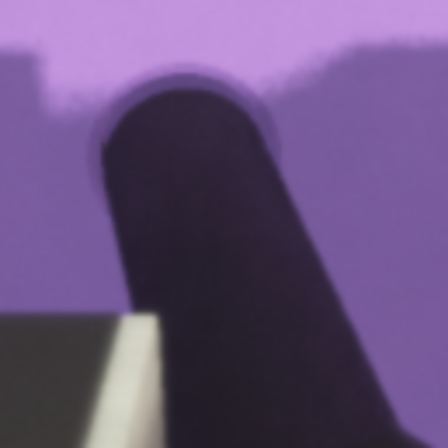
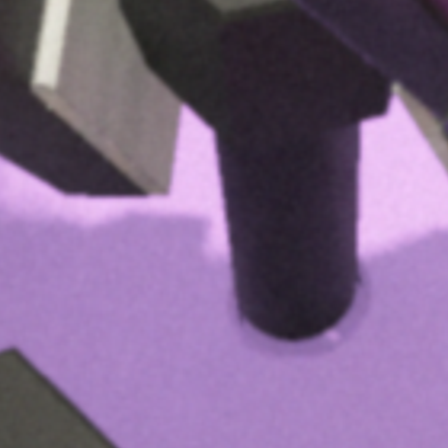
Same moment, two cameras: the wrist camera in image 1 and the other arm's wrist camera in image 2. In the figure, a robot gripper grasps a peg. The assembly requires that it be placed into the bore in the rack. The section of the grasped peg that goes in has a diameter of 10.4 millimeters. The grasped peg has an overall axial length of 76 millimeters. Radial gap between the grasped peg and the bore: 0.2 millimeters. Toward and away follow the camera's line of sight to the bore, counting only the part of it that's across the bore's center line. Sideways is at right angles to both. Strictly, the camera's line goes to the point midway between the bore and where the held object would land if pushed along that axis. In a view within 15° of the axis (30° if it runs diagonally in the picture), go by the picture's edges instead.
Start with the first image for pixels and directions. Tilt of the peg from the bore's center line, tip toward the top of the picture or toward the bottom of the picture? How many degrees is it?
up, 8°
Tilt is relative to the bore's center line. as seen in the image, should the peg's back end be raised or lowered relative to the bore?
it should be raised.
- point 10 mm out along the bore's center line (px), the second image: (284, 242)
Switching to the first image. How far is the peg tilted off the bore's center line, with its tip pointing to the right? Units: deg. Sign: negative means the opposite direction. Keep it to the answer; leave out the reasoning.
-8
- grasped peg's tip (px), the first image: (185, 167)
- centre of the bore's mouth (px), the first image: (185, 158)
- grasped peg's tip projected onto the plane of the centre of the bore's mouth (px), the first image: (186, 158)
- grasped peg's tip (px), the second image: (296, 282)
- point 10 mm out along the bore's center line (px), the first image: (181, 190)
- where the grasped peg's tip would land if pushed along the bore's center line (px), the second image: (300, 295)
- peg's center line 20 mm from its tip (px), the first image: (227, 288)
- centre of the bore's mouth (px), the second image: (299, 295)
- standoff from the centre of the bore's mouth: 0.0026 m
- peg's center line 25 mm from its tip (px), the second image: (290, 182)
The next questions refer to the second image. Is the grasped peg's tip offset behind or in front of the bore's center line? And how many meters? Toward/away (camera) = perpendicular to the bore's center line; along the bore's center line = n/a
in front, 0.0001 m
